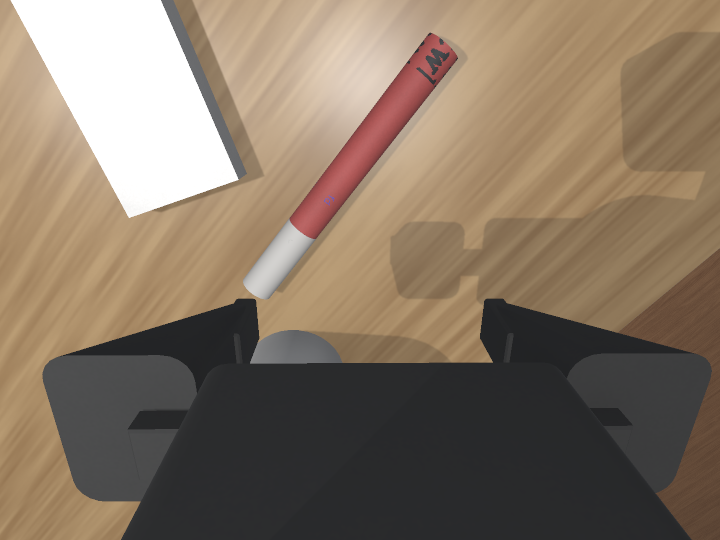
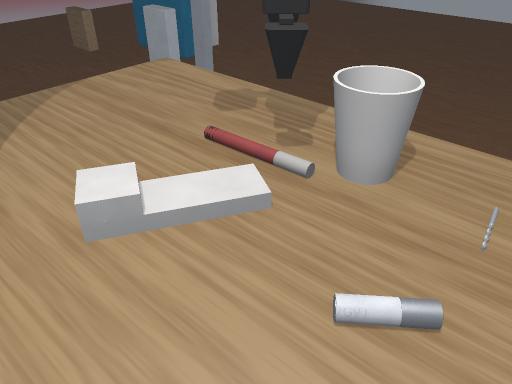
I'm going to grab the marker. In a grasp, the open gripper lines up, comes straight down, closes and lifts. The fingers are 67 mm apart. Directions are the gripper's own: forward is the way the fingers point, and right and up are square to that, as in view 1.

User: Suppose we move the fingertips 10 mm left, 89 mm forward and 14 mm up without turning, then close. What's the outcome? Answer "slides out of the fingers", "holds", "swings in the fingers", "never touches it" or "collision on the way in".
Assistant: holds

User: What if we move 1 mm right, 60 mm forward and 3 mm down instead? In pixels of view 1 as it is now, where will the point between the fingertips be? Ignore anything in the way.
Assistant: (367, 260)

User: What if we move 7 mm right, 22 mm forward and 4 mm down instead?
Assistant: (387, 299)
